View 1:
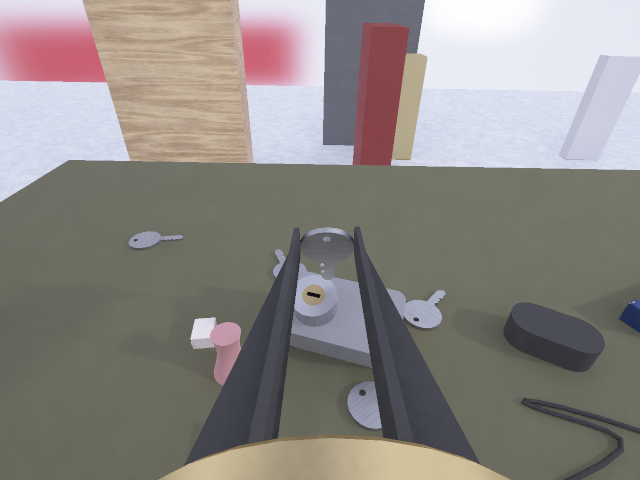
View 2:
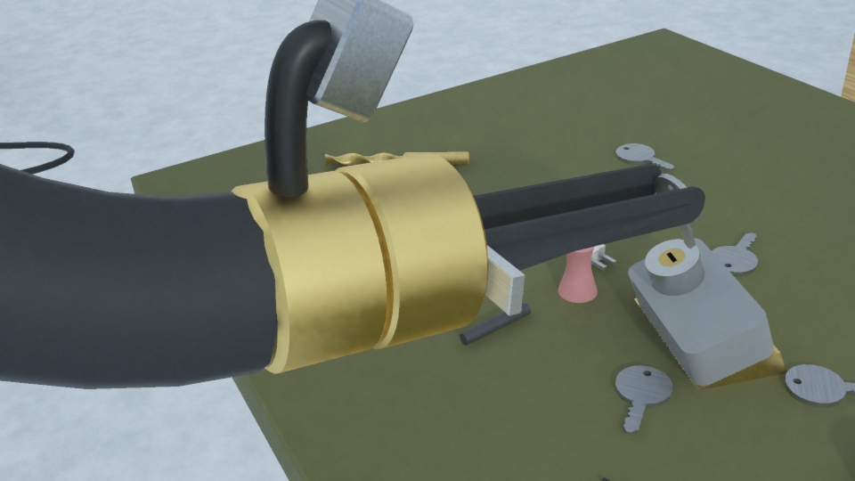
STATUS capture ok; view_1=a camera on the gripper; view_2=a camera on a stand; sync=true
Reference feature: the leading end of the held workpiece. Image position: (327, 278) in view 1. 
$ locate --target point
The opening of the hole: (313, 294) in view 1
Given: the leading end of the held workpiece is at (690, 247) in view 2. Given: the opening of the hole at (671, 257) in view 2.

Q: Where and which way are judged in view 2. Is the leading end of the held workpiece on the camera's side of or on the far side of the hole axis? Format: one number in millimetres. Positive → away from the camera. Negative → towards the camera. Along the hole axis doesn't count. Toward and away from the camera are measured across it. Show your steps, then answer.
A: View 2: tip at (690, 247), hole at (671, 257)
View 1: tip at (327, 278), hole at (313, 294)
Let g be the gap along the axis, d the offset away from view 2's camera, and s the offset to the right in view 2
s ≈ 9.9 mm
In view 2 it looks 2.4 mm out along the axis: 0.75 g + 0.66 d - 0.01 s = 2.4
In view 1 it looks 9.8 mm across the axis (right is positive): -0.73 d + 0.69 s = 9.8
Solving: g = 6.9 mm, d = -4.1 mm
So: -4.1
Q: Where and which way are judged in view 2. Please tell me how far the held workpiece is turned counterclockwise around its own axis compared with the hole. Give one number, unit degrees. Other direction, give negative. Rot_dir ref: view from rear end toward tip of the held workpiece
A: 16
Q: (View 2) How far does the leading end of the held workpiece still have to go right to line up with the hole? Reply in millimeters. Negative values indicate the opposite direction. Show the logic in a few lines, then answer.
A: Tip at (690, 247), hole at (671, 257)
Gap along the axis ≈ 6.9 mm
Pushed straight in, it lands at (693, 257)
Its miss has a component of 20.7 px right
Scale that way ≈ 2.08 px/mm
Offset = 20.7 / 2.08 = 10.0 mm
So: -10.0
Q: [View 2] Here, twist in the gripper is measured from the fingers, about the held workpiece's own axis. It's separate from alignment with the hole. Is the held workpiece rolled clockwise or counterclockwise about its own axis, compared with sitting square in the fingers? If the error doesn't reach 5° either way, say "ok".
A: ok
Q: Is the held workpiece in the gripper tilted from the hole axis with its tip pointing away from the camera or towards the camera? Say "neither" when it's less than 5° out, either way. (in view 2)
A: neither
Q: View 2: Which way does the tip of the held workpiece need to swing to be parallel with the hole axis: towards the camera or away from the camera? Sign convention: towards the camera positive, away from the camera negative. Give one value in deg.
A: 4
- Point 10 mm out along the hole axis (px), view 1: (311, 286)
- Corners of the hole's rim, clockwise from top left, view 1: (307, 291), (320, 294), (319, 298), (306, 295)
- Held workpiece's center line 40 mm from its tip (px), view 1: (326, 237)
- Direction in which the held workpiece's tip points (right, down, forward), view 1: [0.03, 0.58, 0.81]
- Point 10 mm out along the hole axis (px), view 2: (667, 242)
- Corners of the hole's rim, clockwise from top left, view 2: (666, 254), (670, 252), (677, 260), (673, 262)
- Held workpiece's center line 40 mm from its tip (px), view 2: (673, 187)
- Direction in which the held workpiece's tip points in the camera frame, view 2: [0.38, 0.69, 0.61]
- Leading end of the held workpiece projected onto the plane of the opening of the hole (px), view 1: (328, 284)
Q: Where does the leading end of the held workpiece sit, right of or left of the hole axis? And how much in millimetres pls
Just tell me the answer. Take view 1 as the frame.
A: Right, 9.5 mm
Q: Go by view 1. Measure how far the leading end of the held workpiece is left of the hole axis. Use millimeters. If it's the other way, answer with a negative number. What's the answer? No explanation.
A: -9.5
